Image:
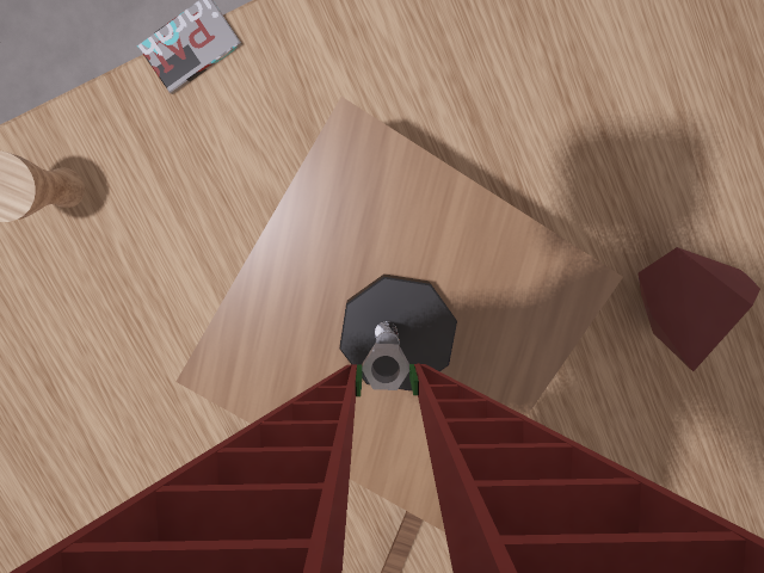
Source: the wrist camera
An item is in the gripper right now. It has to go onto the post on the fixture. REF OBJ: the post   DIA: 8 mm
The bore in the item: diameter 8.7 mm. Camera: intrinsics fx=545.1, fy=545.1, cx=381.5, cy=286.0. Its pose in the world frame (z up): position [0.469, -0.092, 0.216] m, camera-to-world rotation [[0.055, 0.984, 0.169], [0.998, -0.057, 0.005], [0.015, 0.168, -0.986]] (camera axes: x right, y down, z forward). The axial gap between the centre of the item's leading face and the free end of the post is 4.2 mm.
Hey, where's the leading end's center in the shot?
[386, 363]
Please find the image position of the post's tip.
[387, 343]
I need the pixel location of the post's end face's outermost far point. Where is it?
[388, 354]
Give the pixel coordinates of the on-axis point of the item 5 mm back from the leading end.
[385, 367]
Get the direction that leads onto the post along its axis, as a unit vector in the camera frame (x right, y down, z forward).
[-0.01, -0.17, 0.99]
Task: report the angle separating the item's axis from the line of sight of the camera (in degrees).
16
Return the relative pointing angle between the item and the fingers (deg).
3
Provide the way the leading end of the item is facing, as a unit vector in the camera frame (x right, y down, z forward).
[0.04, -0.13, 0.99]
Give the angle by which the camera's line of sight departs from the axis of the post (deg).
16
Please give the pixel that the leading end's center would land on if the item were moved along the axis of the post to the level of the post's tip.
[385, 359]
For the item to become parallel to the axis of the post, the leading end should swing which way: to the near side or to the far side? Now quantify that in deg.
2° to the near side
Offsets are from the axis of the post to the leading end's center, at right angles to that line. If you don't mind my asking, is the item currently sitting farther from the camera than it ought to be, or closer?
farther
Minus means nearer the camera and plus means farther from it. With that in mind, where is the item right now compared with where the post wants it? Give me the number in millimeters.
+5.3 mm
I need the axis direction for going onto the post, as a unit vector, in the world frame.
[0.00, 0.00, -1.00]
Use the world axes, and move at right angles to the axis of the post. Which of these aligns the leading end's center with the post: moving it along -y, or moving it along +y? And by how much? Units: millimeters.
0.7 mm +y
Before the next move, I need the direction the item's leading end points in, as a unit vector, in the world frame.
[0.04, 0.05, -1.00]
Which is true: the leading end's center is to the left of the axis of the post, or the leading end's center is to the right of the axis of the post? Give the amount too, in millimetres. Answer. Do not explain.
0.9 mm left
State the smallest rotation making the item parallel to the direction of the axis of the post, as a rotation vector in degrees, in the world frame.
[-3, 2, 0]
